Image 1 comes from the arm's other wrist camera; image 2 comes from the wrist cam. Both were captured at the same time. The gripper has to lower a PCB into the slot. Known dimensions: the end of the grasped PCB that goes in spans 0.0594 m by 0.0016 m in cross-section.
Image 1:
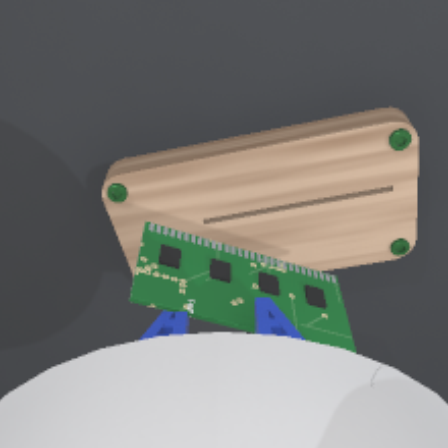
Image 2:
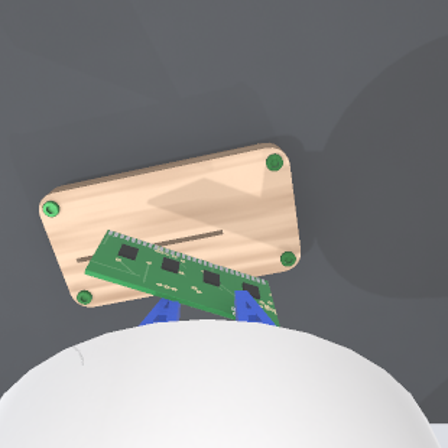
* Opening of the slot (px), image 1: (295, 205)
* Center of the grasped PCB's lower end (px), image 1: (244, 251)
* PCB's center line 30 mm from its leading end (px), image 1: (247, 322)
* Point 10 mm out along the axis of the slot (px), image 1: (299, 223)
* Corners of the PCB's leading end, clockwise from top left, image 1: (148, 221), (333, 275), (331, 278), (147, 226)
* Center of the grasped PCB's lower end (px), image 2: (189, 257)
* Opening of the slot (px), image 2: (148, 246)
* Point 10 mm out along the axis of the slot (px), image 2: (145, 256)
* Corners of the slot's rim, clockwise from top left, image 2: (77, 258), (220, 230), (221, 234), (79, 262)
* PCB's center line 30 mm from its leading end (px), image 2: (185, 298)
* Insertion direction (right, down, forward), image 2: [0.00, -0.45, 0.90]
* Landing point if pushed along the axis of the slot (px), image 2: (191, 238)
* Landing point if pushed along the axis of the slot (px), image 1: (242, 215)
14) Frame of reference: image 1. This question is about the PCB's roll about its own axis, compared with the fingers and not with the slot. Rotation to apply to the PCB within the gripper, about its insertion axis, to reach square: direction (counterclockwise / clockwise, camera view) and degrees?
counterclockwise, 19°
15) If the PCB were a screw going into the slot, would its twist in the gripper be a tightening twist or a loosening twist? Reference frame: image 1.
It would be a tightening twist of 19 degrees.
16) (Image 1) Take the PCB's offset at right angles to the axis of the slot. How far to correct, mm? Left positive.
-17.2 mm
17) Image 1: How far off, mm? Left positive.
17.2 mm
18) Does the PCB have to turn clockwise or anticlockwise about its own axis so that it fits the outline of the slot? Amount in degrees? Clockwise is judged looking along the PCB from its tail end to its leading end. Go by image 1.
Anticlockwise, 31°
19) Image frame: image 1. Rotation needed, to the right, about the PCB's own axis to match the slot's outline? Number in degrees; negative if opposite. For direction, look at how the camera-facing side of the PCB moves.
-31
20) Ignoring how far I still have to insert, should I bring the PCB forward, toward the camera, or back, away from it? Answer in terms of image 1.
I should bring it forward.
